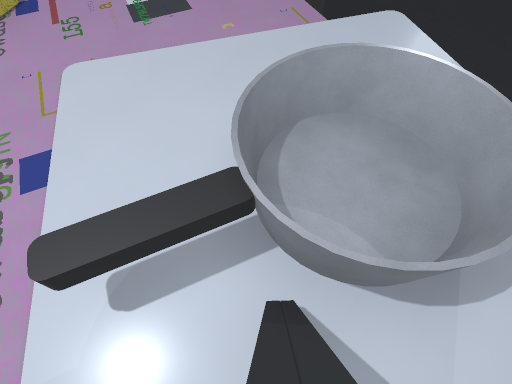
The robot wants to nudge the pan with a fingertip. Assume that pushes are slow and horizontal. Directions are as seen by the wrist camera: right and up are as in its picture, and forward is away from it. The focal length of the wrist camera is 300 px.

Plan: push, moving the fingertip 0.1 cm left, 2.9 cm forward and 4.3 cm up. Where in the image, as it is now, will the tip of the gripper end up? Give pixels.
(275, 215)

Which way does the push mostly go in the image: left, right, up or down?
up

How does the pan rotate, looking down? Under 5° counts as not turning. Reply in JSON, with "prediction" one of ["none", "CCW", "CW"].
{"prediction": "CW"}

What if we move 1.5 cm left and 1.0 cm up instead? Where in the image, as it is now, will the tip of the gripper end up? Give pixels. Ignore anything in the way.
(250, 285)
